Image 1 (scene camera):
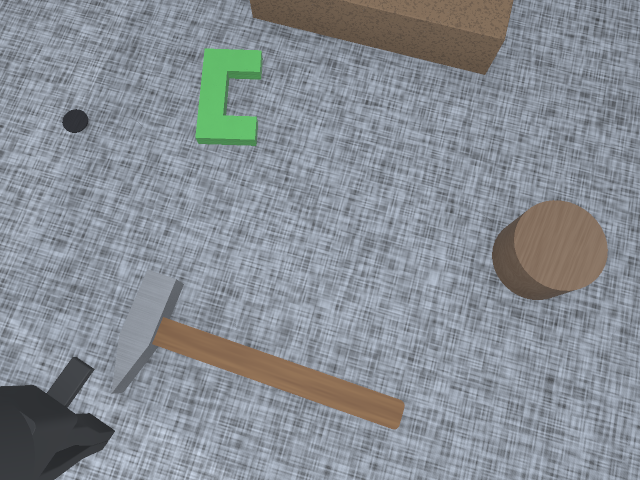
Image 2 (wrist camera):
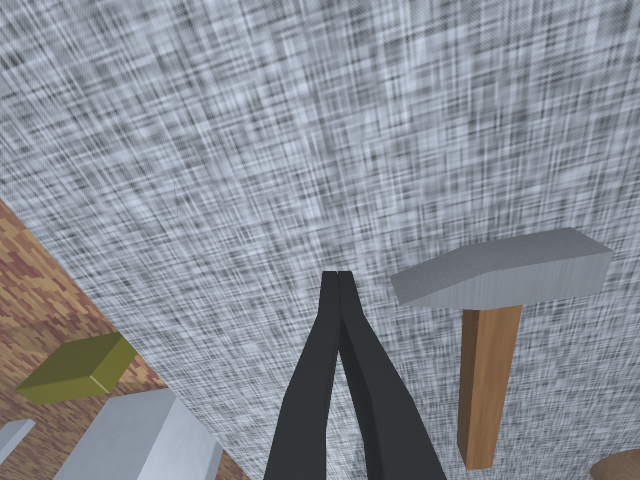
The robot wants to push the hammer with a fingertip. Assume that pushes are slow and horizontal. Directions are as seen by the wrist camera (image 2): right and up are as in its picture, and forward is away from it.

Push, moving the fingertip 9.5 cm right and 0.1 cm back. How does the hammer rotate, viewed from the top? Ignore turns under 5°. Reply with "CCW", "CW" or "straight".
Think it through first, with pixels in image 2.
The push goes from (336, 289) to (518, 288).
In image 2, it goes mostly right.
The center of mass is at (500, 291).
The push's line passes through the center of mass.
Pushing right, through the center of mass, slides it with almost no turn.
Answer: straight

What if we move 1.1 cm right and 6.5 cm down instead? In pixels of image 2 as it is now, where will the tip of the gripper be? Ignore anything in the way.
(356, 413)
